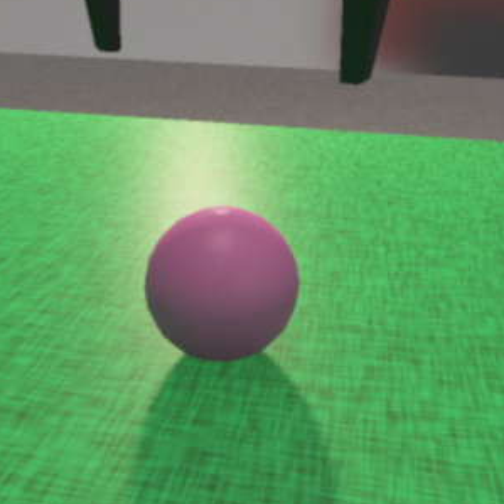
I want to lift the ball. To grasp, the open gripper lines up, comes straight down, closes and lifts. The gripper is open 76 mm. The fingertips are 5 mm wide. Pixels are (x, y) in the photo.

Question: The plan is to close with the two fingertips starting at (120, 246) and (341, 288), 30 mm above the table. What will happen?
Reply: It's held firmly, and lifts cleanly.
